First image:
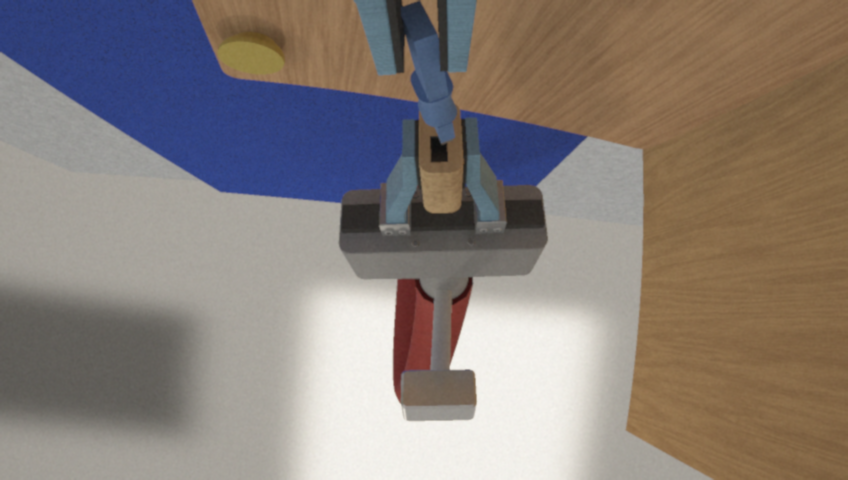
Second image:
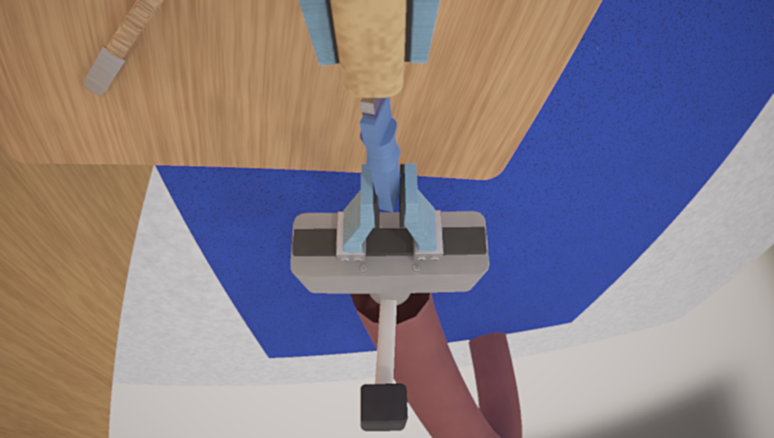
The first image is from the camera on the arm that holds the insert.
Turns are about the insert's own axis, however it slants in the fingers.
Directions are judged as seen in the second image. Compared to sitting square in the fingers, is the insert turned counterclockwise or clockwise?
Clockwise
